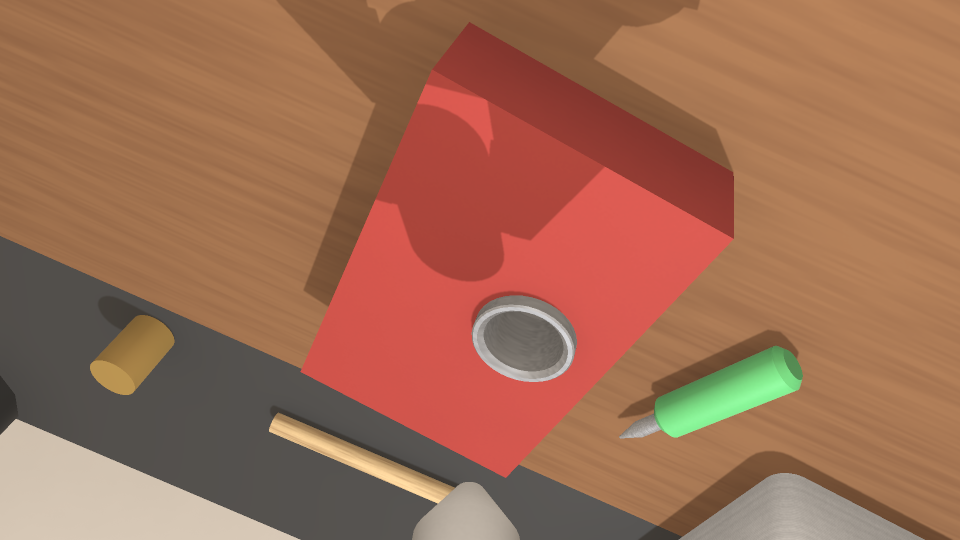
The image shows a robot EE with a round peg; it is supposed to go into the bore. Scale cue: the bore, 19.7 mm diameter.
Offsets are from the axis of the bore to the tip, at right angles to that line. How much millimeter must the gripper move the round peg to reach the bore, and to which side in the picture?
0.9 mm to the right
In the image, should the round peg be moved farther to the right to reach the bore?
Yes
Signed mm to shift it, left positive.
-0.9 mm
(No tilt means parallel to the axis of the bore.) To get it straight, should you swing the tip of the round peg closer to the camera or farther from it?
closer
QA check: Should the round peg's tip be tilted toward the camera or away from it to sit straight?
The tip should be tilted 12° toward the camera.
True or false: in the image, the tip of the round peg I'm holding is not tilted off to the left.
False
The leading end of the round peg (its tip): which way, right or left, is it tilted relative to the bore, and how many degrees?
Left, 10°
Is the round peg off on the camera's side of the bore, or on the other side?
the camera's side
